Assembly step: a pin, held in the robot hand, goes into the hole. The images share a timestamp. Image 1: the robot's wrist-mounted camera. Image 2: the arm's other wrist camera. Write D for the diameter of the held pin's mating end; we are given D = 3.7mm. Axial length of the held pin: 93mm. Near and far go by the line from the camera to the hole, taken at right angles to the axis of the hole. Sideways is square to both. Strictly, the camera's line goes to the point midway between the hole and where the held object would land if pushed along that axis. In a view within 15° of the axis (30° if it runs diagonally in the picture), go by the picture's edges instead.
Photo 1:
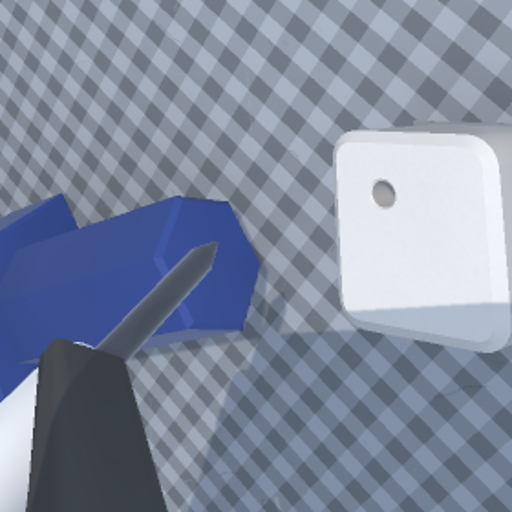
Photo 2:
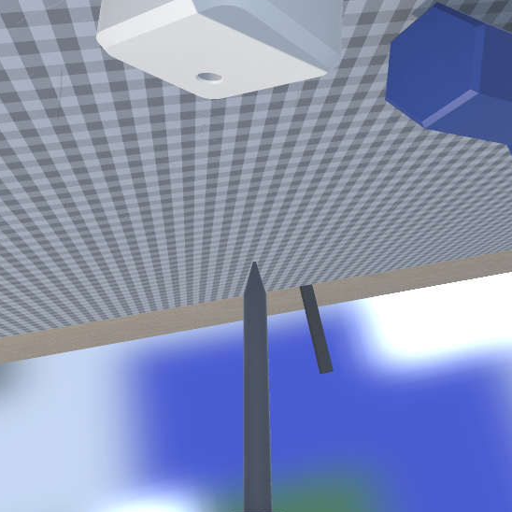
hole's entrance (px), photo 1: (382, 194)
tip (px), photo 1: (216, 242)
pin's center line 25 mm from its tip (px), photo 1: (132, 332)
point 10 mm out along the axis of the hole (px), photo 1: (347, 200)
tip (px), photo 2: (254, 262)
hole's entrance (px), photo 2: (209, 78)
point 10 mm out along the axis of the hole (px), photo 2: (204, 135)
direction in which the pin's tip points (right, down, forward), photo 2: [0.00, -0.83, 0.56]
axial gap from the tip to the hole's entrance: 29.5 mm
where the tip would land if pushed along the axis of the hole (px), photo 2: (266, 91)
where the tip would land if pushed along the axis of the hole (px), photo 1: (332, 221)
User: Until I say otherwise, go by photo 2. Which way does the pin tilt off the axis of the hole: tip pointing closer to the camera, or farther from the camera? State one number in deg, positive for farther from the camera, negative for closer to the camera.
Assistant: 21
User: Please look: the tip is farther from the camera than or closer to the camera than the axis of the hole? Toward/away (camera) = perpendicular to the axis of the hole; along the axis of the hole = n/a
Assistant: farther
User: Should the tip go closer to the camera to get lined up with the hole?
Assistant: yes
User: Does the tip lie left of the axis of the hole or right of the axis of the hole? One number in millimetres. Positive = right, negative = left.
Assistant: 9.9
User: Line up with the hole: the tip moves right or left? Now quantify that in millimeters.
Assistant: 9.9 mm left
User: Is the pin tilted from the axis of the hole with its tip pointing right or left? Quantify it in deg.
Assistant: 3° left
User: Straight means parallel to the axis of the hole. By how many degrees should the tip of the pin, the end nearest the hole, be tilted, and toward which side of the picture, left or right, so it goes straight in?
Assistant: 3° to the right
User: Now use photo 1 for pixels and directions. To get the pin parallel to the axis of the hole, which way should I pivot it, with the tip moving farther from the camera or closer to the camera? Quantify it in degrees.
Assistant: 10° closer
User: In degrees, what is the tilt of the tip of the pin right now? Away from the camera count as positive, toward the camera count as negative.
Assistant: +10°
